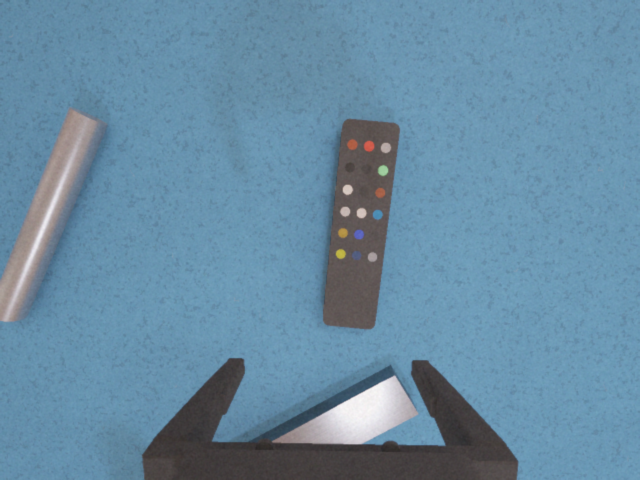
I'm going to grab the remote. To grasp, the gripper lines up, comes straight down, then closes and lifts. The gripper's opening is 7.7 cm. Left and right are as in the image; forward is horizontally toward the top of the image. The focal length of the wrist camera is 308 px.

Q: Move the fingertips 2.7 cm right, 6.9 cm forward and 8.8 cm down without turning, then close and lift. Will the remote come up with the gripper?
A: No.

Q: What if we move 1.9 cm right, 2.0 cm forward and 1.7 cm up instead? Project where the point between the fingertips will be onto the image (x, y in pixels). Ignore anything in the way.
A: (376, 343)

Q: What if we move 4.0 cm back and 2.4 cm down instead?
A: (327, 409)

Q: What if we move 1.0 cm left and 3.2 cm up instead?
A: (300, 415)

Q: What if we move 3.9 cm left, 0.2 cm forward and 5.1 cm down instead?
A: (266, 318)
